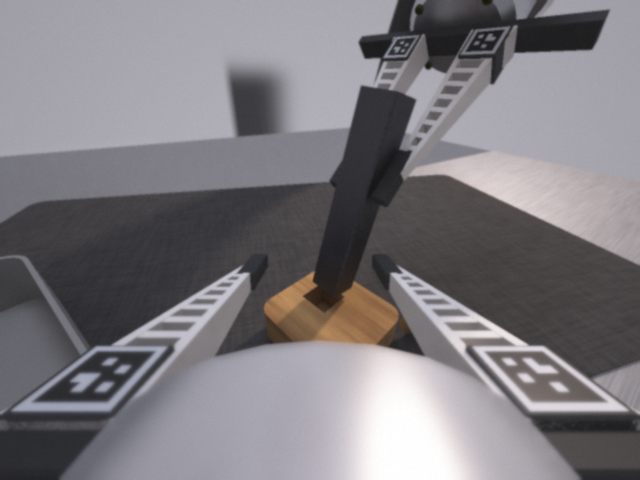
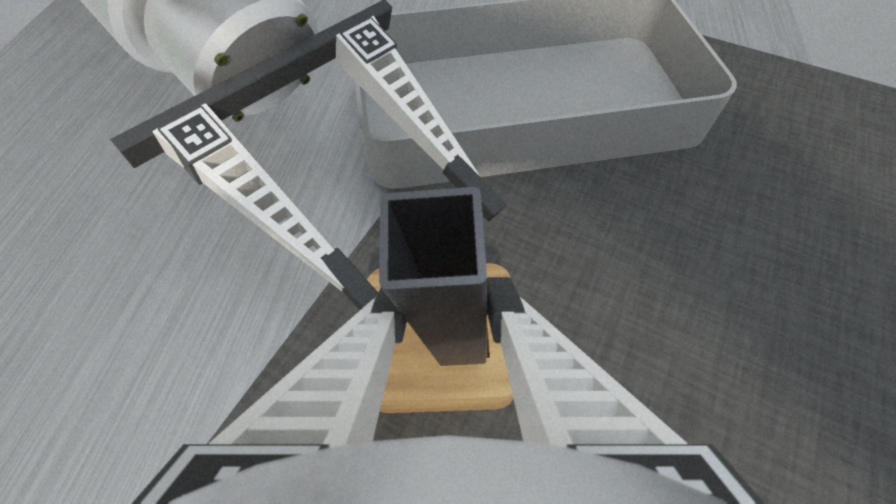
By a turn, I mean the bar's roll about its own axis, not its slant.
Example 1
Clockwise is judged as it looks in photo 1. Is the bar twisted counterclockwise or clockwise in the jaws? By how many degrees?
2° counterclockwise
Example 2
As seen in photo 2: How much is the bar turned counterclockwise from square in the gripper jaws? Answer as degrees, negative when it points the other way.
2
